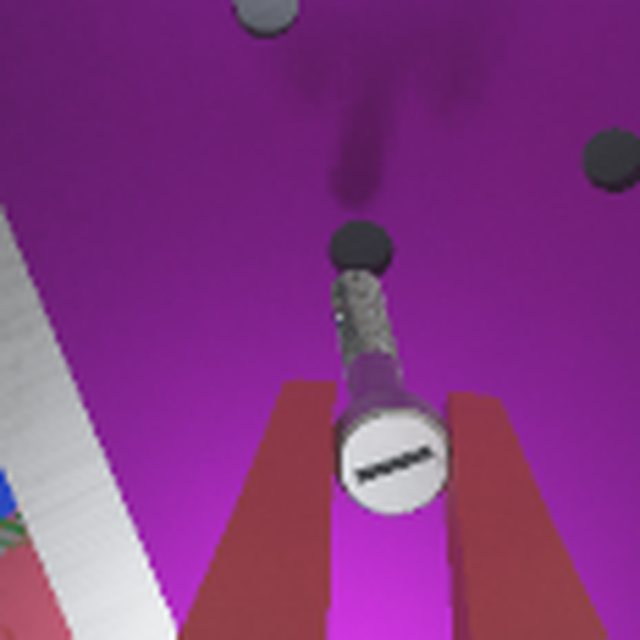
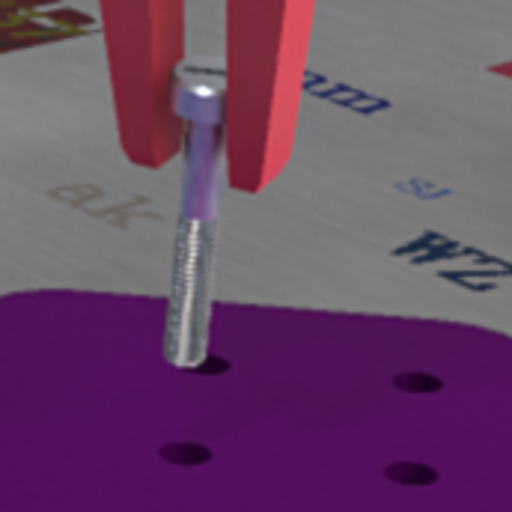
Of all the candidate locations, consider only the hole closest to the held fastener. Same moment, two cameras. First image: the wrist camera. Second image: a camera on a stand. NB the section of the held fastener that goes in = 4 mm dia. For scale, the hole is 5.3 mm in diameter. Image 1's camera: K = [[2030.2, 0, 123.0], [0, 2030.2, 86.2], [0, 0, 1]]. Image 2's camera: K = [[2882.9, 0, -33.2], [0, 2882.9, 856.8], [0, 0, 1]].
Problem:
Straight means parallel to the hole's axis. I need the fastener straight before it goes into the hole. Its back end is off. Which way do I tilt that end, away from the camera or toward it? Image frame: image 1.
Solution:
Toward the camera.
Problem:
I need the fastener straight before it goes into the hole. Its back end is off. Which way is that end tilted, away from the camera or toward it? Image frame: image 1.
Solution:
Away from the camera.
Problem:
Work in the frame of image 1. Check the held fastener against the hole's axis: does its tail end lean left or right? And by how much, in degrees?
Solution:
right, 4°
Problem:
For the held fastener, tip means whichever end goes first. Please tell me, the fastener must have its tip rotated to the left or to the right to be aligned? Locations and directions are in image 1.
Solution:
To the right.
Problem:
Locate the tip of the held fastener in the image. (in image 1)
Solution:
(355, 292)
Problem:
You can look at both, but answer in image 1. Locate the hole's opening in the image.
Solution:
(360, 251)
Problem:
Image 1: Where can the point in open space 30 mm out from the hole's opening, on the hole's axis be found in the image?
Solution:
(364, 365)
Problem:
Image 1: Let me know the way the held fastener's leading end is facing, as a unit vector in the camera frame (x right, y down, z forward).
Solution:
[0.02, -0.28, 0.96]
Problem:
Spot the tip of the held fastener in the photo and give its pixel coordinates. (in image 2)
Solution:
(184, 356)
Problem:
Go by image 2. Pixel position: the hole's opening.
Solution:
(185, 453)
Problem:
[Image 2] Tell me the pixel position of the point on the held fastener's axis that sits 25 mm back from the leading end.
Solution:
(209, 111)
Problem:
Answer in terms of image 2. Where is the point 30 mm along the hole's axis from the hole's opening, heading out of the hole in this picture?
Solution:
(206, 151)
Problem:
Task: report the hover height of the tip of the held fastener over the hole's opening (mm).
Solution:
10.2 mm
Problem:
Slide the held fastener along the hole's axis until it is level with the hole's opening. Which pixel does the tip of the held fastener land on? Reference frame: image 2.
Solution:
(177, 454)
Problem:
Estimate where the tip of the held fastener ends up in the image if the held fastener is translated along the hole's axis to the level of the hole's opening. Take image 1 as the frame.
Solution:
(354, 257)
